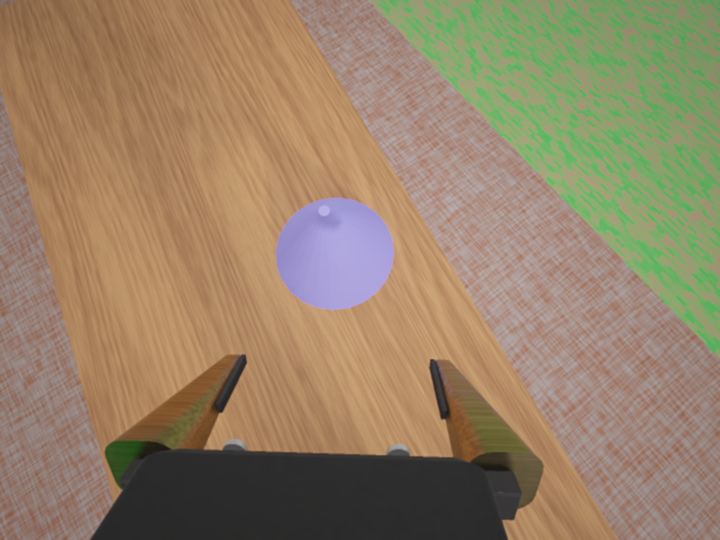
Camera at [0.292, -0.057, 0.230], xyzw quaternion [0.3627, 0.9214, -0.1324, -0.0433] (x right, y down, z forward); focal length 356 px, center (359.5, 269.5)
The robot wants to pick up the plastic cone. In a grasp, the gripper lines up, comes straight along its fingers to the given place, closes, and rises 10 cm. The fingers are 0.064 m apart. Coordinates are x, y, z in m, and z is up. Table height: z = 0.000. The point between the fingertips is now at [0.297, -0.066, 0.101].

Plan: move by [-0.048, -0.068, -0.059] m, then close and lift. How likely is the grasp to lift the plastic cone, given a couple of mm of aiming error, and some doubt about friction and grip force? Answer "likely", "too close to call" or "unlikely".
too close to call

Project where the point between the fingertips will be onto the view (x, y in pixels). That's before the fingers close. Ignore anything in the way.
[328, 215]

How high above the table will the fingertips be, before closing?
0.043 m
